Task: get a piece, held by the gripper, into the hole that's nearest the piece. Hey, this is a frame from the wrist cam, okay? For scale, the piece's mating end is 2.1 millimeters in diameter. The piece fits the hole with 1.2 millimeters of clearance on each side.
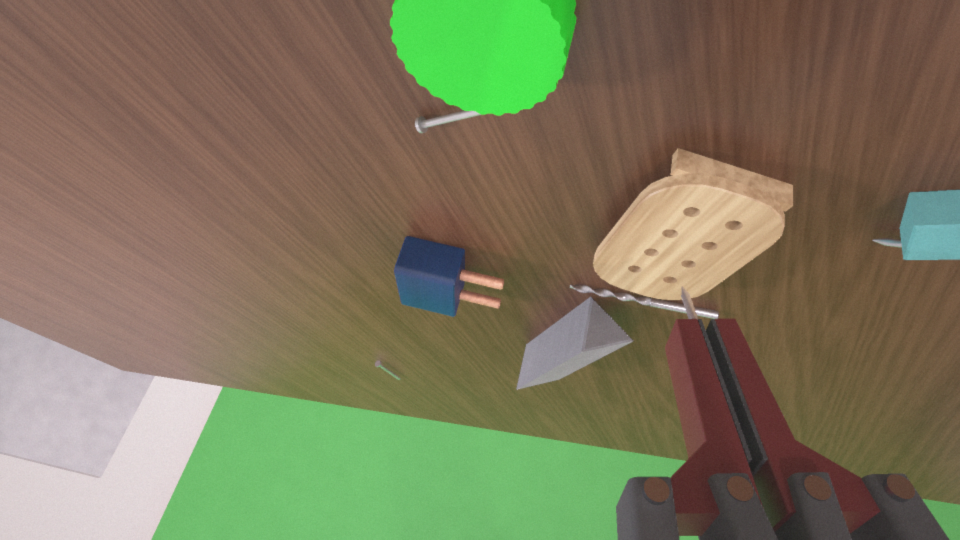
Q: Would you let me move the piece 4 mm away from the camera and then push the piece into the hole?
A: No. That move goes the wrong way. Swing the piece's rear end 17.8° left and 12.2° away from the camera, pivoting on its tip. Move the piece 4 mm toward the camera. Then push it straight in.
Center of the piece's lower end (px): [682, 286]
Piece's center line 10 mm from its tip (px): [692, 316]
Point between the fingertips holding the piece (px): [699, 333]
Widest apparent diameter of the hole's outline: 18 px
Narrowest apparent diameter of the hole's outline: 10 px
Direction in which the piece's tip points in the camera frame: [-0.01, -0.72, 0.69]
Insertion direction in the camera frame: [0.24, -0.86, 0.45]
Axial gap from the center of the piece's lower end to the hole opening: 21 mm
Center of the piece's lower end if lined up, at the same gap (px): [685, 279]
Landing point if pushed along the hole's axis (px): [688, 220]
